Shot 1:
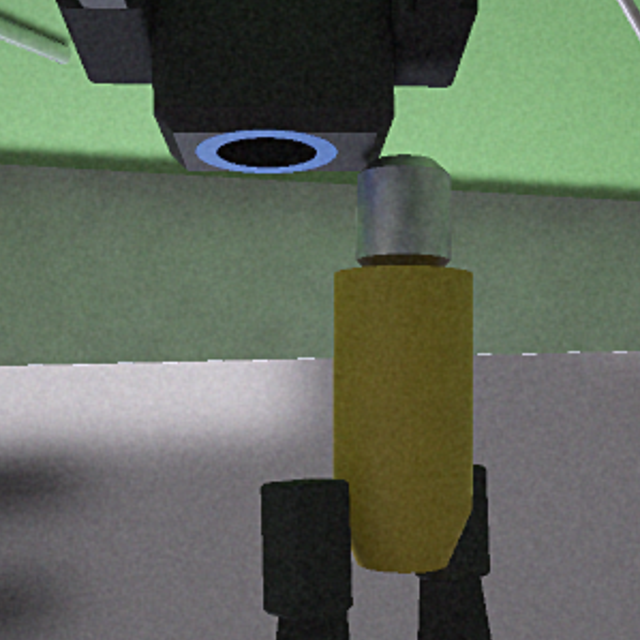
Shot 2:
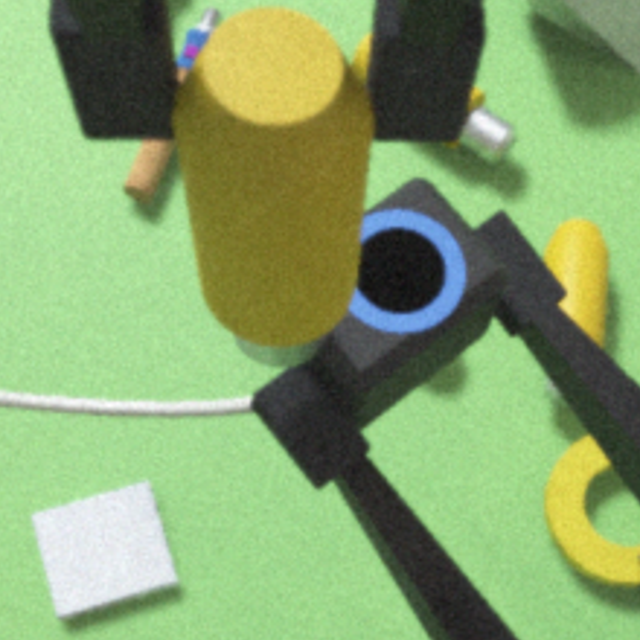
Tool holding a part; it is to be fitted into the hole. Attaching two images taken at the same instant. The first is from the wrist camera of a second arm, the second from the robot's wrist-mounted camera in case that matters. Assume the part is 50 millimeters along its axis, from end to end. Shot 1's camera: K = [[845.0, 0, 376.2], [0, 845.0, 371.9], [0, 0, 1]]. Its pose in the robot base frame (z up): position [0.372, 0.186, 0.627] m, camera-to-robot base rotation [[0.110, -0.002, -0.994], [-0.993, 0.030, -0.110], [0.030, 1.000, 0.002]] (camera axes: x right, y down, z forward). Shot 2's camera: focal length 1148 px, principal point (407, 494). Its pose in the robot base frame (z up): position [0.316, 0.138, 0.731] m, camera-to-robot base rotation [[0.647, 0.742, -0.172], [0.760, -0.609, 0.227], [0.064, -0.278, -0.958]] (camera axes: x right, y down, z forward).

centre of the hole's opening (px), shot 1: (267, 153)
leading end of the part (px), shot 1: (403, 163)
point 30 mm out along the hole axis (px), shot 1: (273, 403)
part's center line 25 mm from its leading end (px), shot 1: (402, 362)
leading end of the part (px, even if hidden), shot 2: (279, 329)
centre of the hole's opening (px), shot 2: (399, 270)
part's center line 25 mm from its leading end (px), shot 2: (277, 224)
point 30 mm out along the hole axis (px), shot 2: (426, 141)
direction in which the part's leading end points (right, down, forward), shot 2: [-0.09, 0.30, 0.95]
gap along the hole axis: 0.4 mm
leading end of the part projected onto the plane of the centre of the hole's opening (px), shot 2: (279, 331)
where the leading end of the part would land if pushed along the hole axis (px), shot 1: (403, 160)

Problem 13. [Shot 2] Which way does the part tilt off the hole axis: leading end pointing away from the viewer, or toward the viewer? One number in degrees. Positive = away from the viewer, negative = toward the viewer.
-3

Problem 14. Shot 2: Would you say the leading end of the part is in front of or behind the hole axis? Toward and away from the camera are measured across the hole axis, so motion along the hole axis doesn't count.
in front

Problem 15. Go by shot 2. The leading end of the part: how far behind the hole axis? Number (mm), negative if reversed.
-9.9

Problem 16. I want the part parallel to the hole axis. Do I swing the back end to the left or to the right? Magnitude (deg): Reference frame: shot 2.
0°

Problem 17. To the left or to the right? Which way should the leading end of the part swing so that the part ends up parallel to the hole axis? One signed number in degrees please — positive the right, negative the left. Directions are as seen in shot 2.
0

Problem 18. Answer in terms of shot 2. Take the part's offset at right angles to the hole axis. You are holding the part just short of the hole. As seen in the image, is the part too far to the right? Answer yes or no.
No

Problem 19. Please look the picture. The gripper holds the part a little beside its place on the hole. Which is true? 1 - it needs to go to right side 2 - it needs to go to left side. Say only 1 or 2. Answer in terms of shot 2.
1
